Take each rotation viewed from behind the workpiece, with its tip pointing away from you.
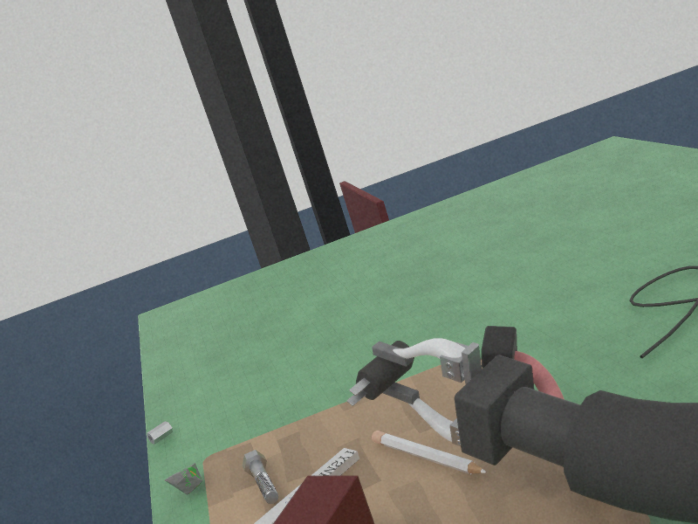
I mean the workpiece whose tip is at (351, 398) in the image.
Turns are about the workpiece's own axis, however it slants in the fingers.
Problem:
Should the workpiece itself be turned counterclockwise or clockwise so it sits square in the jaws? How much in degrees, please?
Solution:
clockwise, 24°
